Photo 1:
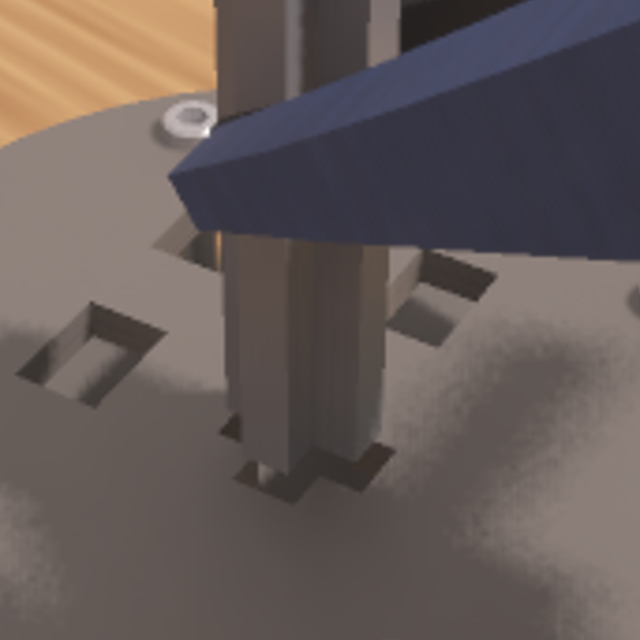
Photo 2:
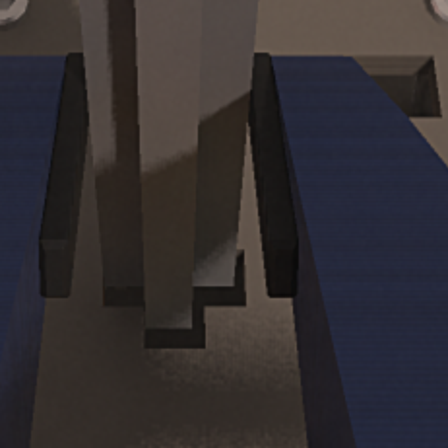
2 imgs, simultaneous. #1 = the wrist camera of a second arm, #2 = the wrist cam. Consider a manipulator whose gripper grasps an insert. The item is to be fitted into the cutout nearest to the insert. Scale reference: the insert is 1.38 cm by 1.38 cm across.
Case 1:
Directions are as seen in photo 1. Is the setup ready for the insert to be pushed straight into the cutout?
Yes. It's lined up and straight, so guide it straight in.
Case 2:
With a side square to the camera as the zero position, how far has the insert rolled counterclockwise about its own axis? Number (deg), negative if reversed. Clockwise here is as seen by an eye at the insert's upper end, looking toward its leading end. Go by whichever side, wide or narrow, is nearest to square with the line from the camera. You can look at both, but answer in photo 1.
-30.4
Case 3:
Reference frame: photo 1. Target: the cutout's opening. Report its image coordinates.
[306, 441]
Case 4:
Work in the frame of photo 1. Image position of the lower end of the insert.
[303, 420]
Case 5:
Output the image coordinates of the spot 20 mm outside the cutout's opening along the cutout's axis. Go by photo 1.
[307, 276]
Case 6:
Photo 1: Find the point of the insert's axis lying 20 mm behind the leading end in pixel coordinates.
[304, 250]
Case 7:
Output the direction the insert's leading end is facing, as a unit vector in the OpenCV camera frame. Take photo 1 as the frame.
[0.02, 0.68, 0.73]
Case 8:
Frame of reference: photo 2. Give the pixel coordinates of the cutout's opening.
[174, 277]
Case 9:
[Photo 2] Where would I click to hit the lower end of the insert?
[168, 265]
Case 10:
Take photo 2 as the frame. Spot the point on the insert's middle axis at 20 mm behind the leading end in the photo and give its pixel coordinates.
[168, 177]
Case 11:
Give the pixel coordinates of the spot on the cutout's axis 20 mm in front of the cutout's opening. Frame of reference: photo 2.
[174, 193]
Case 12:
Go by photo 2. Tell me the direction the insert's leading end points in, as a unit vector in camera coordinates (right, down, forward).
[0.00, 0.63, 0.77]
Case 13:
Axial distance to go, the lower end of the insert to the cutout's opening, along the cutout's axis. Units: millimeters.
3.3 mm
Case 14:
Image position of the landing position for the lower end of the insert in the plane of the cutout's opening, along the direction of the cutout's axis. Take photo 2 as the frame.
[168, 278]
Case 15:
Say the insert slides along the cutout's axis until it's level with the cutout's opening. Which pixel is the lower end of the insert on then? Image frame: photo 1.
[303, 445]
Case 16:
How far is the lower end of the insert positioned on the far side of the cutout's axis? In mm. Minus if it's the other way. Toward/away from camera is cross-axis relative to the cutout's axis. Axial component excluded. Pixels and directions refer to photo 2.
0.0
